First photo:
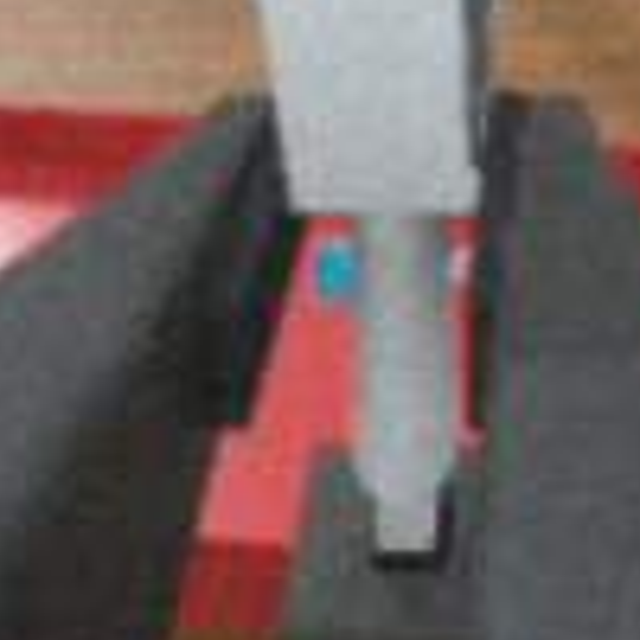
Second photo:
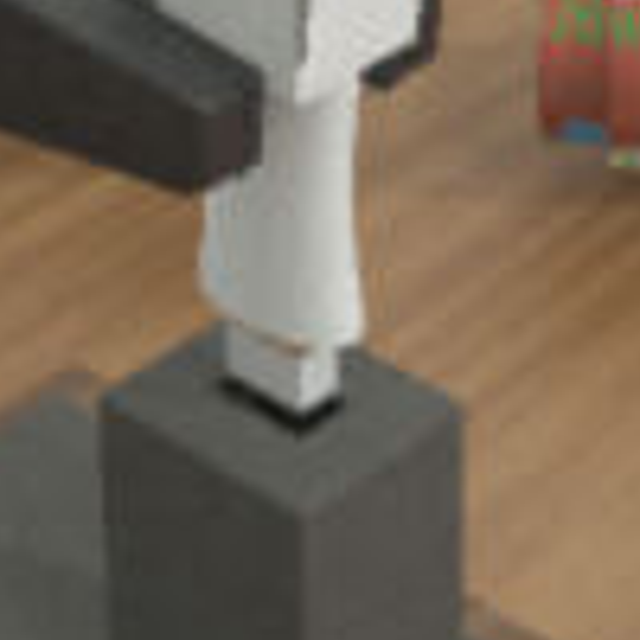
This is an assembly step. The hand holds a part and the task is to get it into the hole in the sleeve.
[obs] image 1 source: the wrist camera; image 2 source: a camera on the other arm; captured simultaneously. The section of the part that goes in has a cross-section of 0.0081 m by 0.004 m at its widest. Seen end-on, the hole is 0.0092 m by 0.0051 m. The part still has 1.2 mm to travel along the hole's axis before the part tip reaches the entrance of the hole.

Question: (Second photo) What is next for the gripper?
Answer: It's lined up and straight, so guide it straight in.
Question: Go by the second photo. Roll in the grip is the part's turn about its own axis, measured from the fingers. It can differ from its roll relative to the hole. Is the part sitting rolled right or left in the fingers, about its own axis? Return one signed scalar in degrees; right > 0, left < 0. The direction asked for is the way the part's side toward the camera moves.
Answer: 0
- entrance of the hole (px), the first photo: (414, 529)
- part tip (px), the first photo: (410, 518)
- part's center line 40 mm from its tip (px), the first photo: (392, 43)
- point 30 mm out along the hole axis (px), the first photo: (401, 183)
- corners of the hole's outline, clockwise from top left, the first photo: (387, 491), (452, 491), (444, 570), (375, 570)
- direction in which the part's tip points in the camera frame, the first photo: [0.00, 0.94, 0.35]
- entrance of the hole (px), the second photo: (281, 395)
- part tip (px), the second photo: (282, 380)
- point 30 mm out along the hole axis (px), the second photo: (275, 66)
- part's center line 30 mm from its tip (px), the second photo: (276, 50)
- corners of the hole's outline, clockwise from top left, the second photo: (216, 386), (262, 357), (346, 404), (300, 435)
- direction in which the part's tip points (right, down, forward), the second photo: [-0.03, 0.91, 0.40]
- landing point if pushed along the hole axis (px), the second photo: (282, 392)
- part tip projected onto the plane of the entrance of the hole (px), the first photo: (410, 531)
